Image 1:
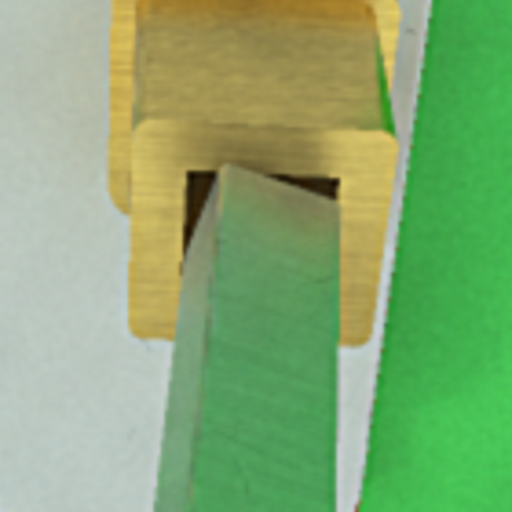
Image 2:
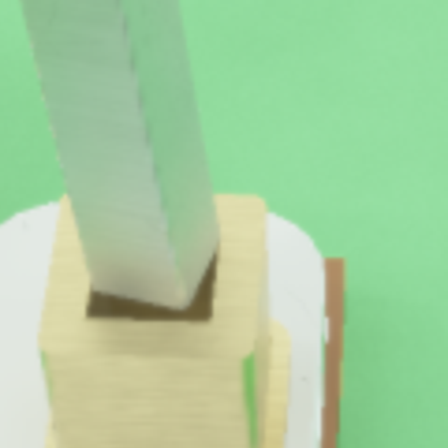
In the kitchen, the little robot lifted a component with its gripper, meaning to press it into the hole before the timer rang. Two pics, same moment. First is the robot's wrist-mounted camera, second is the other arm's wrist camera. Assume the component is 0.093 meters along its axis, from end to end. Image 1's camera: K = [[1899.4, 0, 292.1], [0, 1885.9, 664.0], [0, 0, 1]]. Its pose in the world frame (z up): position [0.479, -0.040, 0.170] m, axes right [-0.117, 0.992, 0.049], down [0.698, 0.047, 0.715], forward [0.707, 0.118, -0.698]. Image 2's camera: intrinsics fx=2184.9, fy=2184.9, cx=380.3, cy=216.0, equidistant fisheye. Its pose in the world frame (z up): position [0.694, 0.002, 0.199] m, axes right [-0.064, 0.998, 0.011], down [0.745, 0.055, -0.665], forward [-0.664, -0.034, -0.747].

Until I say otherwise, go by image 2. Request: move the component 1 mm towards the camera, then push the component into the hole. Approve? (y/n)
No. Tilt the component's tail end 4 degrees right, pivoting on its tip. Twist it 16 degrees counterclockwise, as seen from its tail end. Then make that move, and push it straight in.

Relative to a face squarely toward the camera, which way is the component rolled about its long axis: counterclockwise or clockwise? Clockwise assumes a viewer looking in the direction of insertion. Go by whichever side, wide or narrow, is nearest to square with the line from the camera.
Clockwise
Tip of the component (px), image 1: (261, 234)
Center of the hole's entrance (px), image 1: (258, 239)
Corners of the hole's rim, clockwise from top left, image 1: (186, 170), (340, 177), (325, 304), (180, 298)
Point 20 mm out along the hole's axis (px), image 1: (268, 393)
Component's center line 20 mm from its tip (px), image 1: (250, 388)
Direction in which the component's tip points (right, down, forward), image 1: [0.03, -0.71, 0.70]
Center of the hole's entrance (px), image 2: (153, 271)
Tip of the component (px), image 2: (156, 260)
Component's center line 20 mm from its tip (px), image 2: (124, 113)
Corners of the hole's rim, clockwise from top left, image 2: (99, 223), (221, 226), (211, 322), (84, 318)
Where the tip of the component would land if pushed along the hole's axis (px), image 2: (156, 264)
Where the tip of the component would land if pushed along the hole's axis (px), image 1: (261, 230)

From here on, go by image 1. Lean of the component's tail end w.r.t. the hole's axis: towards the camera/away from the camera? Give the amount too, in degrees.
1 degree towards
